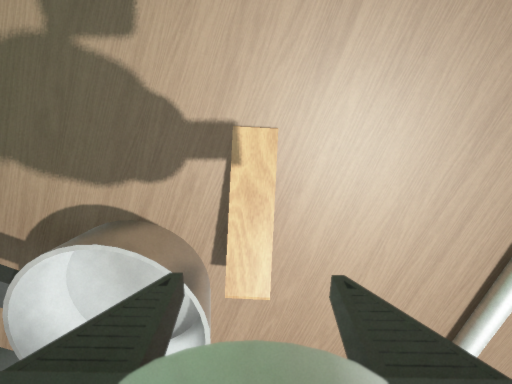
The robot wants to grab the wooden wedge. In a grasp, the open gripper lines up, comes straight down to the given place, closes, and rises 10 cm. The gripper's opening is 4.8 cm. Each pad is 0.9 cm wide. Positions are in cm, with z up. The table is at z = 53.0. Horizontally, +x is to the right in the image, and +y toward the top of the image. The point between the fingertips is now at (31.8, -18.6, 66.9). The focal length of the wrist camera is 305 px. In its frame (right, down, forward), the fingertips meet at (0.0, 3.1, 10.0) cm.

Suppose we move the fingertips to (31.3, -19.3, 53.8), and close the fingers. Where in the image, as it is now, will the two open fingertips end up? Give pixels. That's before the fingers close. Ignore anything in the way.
(219, 183) and (284, 184)

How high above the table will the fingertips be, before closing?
0.8 cm

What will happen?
It's held firmly, and lifts cleanly.

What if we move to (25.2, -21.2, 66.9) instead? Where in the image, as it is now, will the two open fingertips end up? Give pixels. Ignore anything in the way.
(8, 344) and (141, 346)

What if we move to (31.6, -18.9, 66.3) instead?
(184, 281) and (322, 283)

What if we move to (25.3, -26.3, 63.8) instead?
(82, 375) and (176, 377)

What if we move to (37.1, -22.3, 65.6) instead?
(328, 343) and (447, 345)
